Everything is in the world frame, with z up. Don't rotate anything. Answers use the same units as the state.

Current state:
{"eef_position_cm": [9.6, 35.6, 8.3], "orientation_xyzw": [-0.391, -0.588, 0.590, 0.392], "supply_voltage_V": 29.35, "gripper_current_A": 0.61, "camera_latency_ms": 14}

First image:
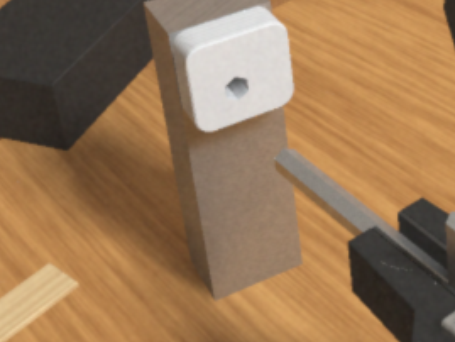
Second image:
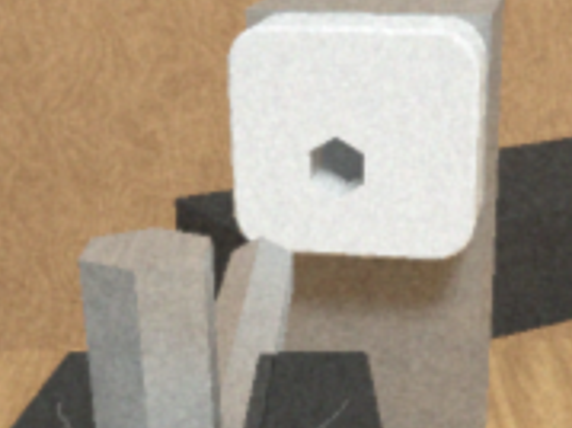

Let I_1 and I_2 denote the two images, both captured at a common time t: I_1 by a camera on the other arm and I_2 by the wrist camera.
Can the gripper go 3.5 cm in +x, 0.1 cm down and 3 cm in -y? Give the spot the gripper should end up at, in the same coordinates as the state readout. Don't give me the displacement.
[13.1, 32.6, 8.2]
